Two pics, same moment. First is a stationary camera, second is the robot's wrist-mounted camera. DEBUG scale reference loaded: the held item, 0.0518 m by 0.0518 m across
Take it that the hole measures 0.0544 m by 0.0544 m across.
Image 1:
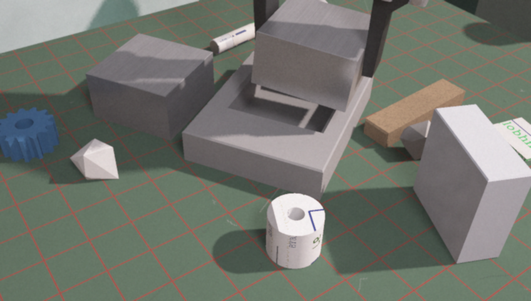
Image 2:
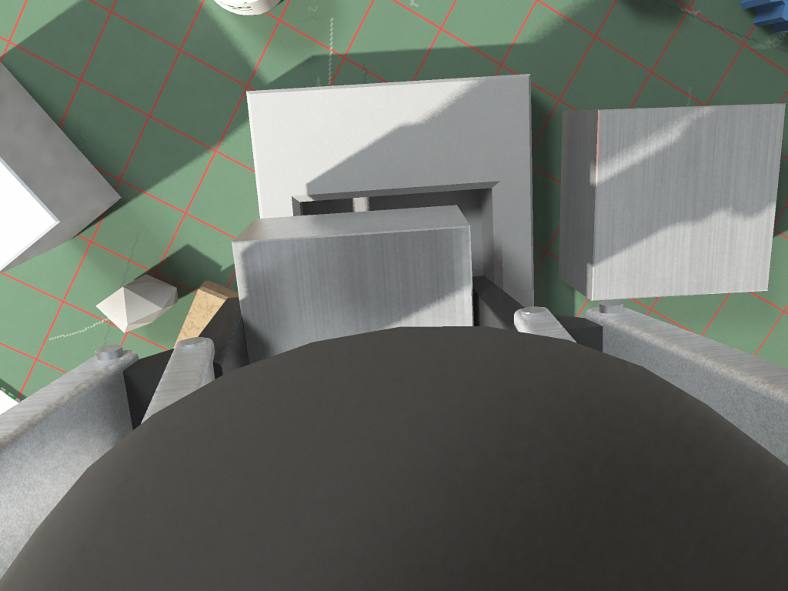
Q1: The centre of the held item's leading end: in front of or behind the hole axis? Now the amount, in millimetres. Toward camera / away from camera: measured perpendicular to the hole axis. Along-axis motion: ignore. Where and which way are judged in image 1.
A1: 3.3 mm in front

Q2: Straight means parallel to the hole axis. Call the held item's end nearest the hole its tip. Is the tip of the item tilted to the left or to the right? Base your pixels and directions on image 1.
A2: The tip is tilted to the left.

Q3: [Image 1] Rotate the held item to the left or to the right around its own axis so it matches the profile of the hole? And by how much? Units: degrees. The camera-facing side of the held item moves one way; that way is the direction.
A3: 0 degrees

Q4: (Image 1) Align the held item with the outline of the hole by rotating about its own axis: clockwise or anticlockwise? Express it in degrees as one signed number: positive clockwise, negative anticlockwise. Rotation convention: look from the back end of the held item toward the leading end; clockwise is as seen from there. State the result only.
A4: 0
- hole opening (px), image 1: (290, 91)
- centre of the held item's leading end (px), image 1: (312, 74)
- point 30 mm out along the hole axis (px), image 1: (293, 44)
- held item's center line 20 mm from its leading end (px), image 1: (318, 41)
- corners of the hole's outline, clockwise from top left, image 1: (265, 59), (349, 78), (321, 130), (227, 105)
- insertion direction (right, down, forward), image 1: [-0.02, 0.76, 0.65]
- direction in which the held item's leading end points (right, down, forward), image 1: [-0.11, 0.75, 0.65]
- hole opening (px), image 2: (403, 290)
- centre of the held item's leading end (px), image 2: (363, 308)
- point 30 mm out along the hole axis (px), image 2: (415, 318)
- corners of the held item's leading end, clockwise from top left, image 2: (255, 218), (456, 204), (464, 391), (277, 403)
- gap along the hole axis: 14.6 mm
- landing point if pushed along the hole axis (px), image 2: (361, 294)
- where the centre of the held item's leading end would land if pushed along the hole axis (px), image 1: (310, 96)

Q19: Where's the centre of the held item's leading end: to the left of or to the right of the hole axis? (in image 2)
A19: left

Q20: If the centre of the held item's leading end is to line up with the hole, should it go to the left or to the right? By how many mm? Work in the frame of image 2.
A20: 12.0 mm right
